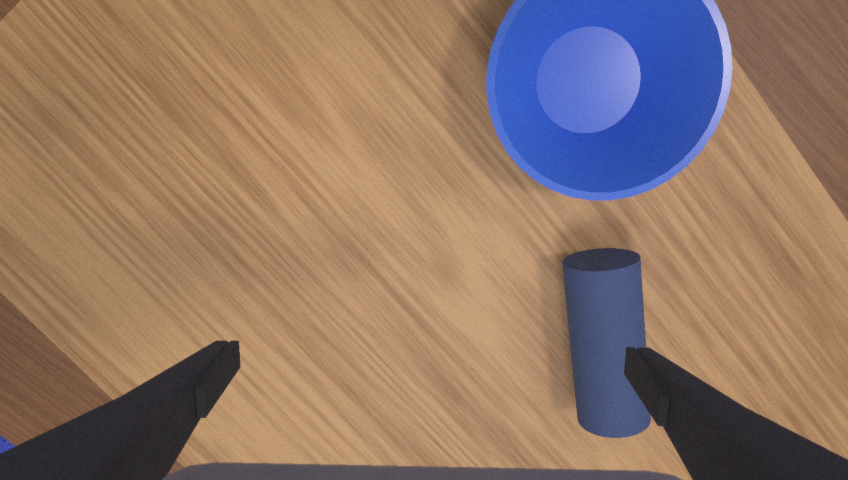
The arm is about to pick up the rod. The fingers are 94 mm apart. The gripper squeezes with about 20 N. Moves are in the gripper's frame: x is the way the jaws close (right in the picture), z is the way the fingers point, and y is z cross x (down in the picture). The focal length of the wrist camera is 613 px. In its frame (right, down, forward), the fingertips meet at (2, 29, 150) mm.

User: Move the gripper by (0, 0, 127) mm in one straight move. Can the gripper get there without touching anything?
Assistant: Yes

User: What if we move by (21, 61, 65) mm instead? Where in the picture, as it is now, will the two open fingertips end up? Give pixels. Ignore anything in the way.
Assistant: (362, 431) and (615, 435)

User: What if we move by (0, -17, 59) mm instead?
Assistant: (291, 230) and (575, 234)

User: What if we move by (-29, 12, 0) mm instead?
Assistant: (130, 395) and (504, 402)

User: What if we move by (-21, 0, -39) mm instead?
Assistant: (60, 440) and (569, 450)

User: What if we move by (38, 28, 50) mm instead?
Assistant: (405, 368) and (687, 373)

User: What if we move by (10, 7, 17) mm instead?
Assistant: (298, 351) and (640, 356)

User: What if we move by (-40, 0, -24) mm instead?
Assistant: (17, 398) and (465, 406)
